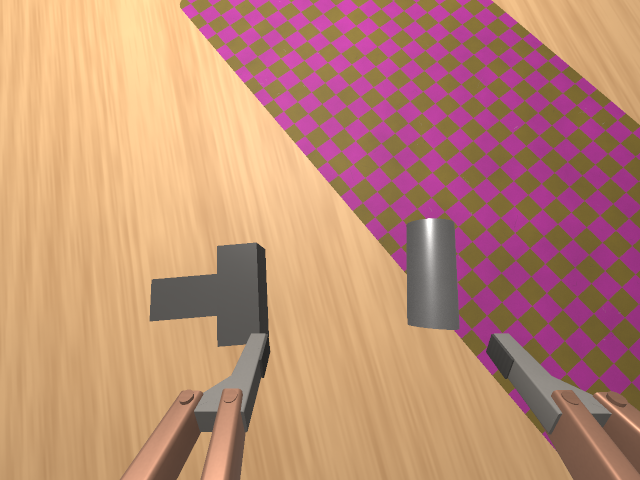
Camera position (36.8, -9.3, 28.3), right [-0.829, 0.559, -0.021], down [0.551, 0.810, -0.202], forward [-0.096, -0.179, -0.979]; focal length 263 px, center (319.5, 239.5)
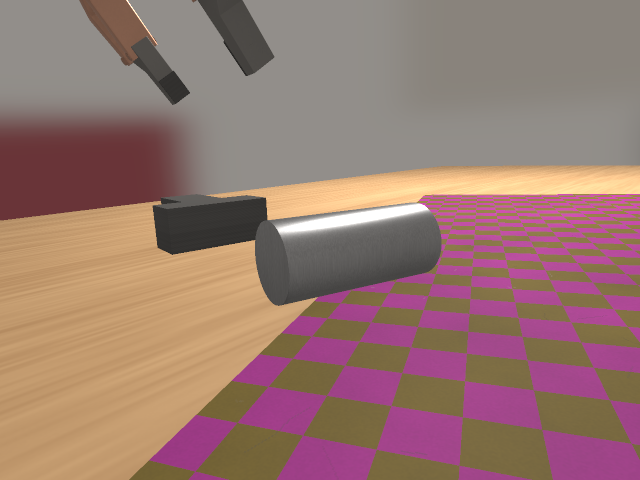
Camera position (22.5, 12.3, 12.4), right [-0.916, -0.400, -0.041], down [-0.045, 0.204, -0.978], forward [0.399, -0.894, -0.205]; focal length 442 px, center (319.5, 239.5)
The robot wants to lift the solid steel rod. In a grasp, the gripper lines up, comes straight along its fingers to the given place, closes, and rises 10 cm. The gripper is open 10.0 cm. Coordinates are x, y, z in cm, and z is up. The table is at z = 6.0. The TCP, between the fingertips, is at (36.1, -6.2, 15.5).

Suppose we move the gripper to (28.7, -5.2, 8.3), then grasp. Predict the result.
It's held firmly, and lifts cleanly.

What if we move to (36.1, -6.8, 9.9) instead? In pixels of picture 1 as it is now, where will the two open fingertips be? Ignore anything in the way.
(281, 320) and (431, 319)

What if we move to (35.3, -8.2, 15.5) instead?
(260, 296) and (471, 295)

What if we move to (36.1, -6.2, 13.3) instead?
(277, 335) and (463, 335)

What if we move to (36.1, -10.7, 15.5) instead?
(221, 262) and (425, 261)

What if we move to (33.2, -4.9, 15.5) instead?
(336, 331) and (555, 331)

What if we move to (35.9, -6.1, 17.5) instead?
(262, 352) and (525, 352)
